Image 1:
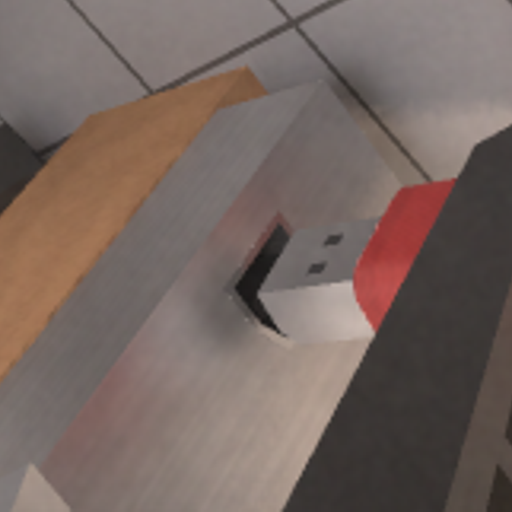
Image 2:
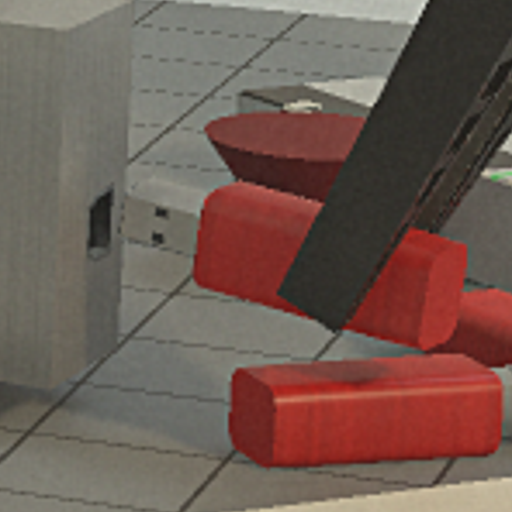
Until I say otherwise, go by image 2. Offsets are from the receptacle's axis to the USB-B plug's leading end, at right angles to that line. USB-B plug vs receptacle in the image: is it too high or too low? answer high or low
high
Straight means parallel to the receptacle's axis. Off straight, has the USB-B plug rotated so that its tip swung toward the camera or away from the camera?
Away from the camera
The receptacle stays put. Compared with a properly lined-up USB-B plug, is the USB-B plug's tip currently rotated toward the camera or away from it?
The tip is rotated 6° away from the camera.
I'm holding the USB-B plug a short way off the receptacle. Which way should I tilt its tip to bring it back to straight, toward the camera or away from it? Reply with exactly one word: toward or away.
toward
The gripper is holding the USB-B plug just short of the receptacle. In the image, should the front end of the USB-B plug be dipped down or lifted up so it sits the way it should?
down
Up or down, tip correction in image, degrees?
Down 7°
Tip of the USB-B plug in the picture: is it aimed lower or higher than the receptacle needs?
higher
